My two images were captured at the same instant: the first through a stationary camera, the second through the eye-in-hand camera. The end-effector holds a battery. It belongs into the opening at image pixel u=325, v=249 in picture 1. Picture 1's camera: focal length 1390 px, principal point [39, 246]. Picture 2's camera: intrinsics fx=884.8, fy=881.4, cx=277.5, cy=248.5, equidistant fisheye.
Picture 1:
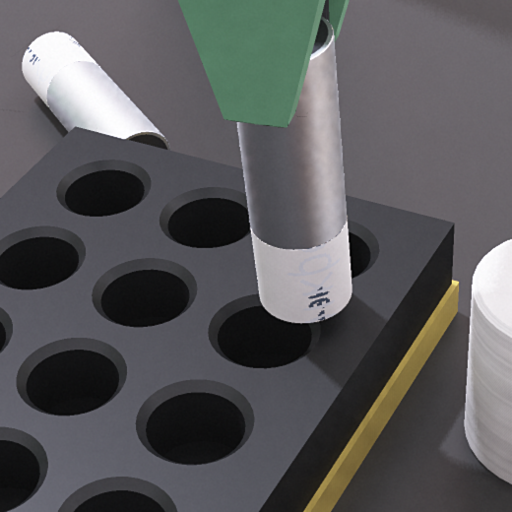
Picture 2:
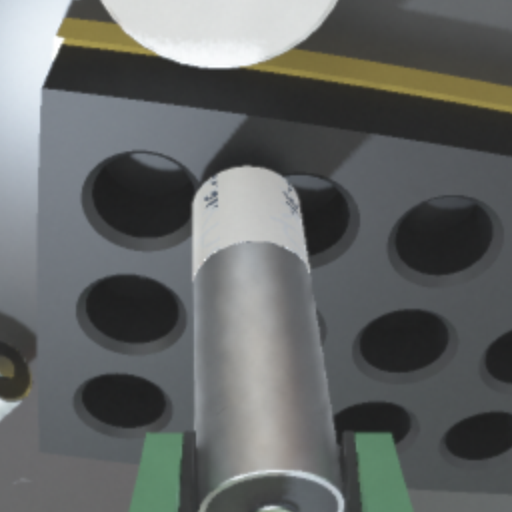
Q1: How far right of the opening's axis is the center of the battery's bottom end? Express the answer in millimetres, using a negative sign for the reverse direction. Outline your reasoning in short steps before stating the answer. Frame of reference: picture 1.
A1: Tip at [305, 292], opening at [325, 249]
Gap along the axis ≈ 3.9 mm
Pushed straight in, it lands at [306, 305]
Its miss has a component of 21.2 px left
Scale that way ≈ 4.3 px/mm
Offset = 21.2 / 4.3 = 4.9 mm
=> -4.9
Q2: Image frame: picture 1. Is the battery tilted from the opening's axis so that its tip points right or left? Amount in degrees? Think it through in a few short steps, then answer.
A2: Tip at [305, 292]
30 mm back along its center line: [295, 191]
If it were straight, that would be at [301, 187]
The difference has a component of 6.1 px left
At about 4.7 px/mm, that's 6.1 / 4.7 = 1.3 mm
Its rear end leans asin(1.3 / 30) = 2° that way, so its tip points right
=> 2° right
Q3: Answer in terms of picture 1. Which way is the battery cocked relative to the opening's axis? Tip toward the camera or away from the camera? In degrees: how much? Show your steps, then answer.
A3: If it were straight, the battery would be seen about 49° from end-on
It's seen about 47° from end-on
Its rear end leans 49 - 47 = 2° toward the camera, so its tip points away from the camera
=> 2° away
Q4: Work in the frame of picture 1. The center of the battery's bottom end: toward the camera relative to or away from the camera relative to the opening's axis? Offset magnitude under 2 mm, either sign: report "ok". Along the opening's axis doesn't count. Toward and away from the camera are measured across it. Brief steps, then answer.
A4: Picture 1: tip at [305, 292], opening at [325, 249]
Picture 2: tip at [245, 208], opening at [142, 203]
Let g be the gap along the axis, d the offset away from picture 1's camera, and s the offset to the right in picture 1
s ≈ -4.9 mm
In picture 1 it looks -9.8 mm out along the axis: 0.78 g + 0.63 d + 0.01 s = -9.8
In picture 2 it looks 20.1 mm across the axis (right is positive): -0.87 d - 0.49 s = 20.1
Solving: g = 3.9 mm, d = -20.3 mm
=> toward
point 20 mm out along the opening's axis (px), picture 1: [323, 182]
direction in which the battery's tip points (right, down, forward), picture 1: [0.20, 0.75, 0.64]
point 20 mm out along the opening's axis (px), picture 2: [132, 266]
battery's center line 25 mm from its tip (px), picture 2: [253, 296]
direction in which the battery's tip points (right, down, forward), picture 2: [-0.08, -0.65, 0.76]
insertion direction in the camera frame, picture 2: [-0.02, -0.63, 0.78]
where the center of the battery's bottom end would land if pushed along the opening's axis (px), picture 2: [245, 197]
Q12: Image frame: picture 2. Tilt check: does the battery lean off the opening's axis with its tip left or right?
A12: left
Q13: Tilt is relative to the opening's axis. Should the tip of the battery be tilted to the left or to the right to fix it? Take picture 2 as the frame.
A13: The tip should be tilted to the right.
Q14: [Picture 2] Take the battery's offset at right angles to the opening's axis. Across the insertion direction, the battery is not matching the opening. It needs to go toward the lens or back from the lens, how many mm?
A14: Back from the lens, 3.8 mm.
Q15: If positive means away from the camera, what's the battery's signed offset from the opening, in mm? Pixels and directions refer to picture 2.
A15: -3.8 mm
